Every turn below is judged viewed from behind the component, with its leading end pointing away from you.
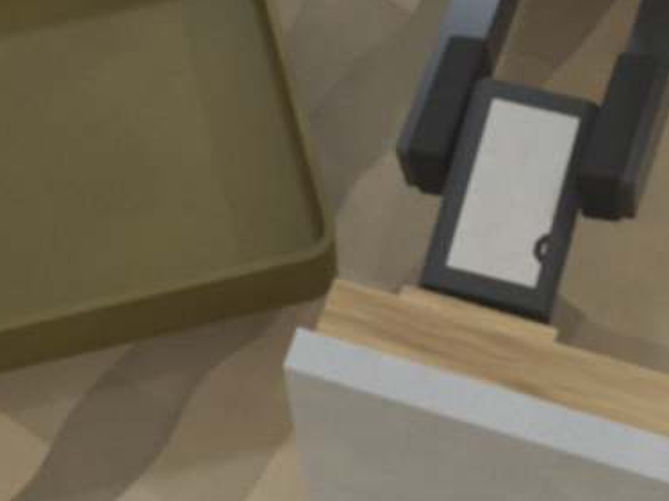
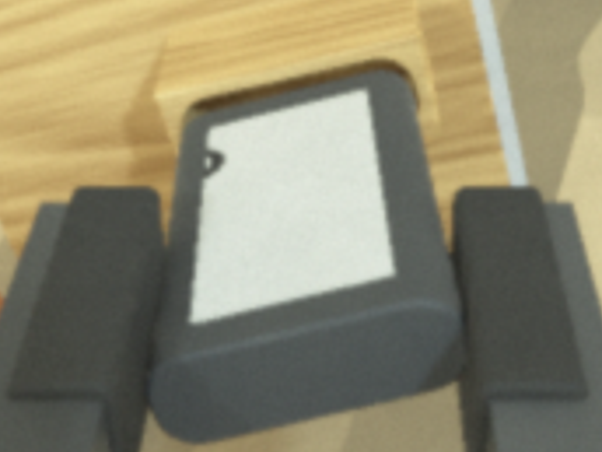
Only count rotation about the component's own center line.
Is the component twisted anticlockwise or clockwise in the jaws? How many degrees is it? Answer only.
anticlockwise, 14.2°
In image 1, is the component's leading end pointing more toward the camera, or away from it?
toward
